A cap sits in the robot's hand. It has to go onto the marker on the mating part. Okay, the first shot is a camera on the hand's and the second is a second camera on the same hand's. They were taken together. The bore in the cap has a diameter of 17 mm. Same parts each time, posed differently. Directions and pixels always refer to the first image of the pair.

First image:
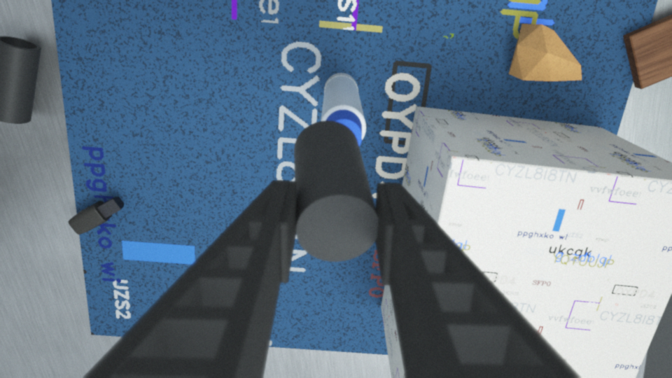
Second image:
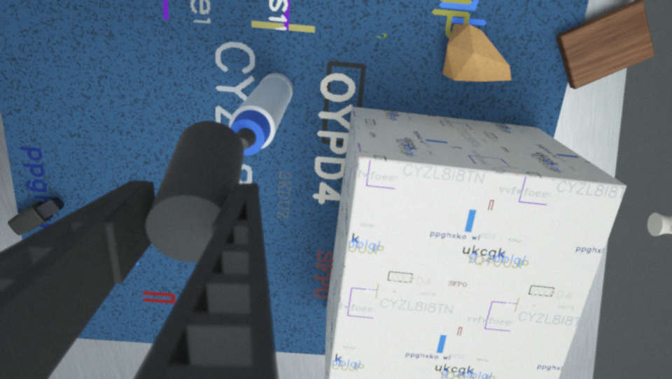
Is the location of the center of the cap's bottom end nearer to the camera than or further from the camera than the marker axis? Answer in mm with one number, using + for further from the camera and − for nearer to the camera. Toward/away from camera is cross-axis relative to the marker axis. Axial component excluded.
-4
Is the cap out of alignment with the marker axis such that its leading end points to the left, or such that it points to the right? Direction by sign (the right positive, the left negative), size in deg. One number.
-5

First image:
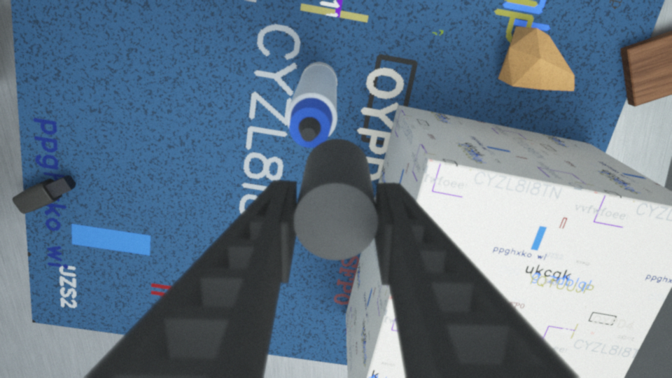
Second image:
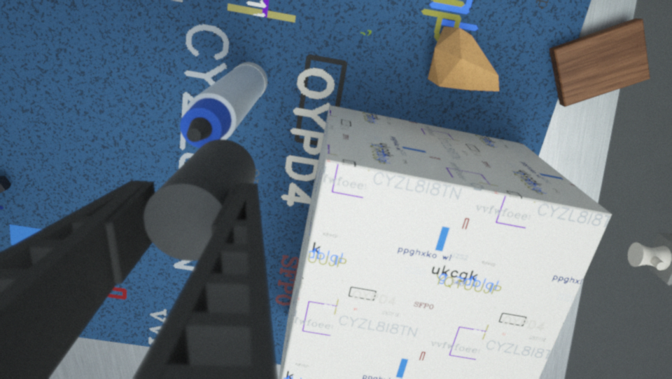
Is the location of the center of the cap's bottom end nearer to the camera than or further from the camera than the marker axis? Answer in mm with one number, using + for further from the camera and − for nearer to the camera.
10
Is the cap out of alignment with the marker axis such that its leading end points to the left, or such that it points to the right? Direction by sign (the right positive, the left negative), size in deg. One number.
1

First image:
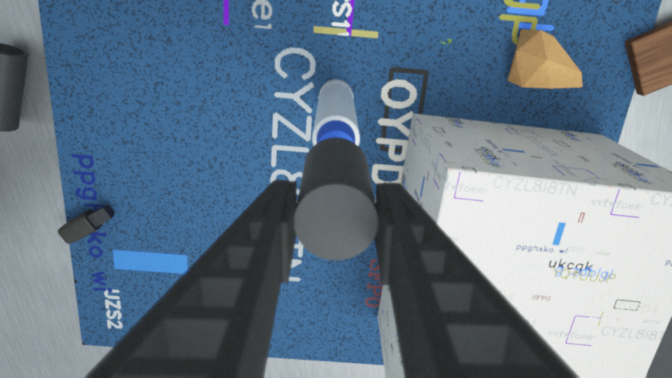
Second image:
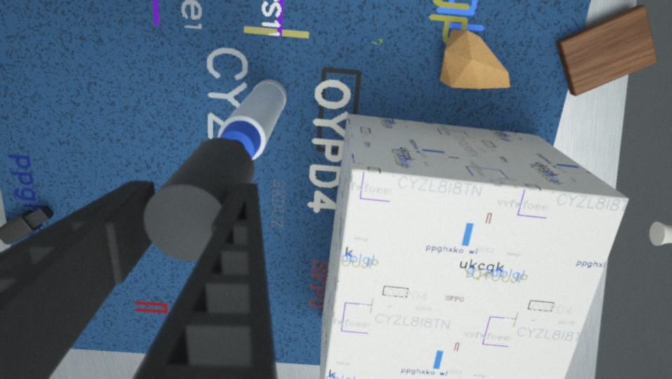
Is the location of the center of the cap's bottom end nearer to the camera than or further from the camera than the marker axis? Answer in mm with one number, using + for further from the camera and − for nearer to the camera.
0
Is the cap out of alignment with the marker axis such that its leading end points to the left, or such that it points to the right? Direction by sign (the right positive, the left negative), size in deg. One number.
0
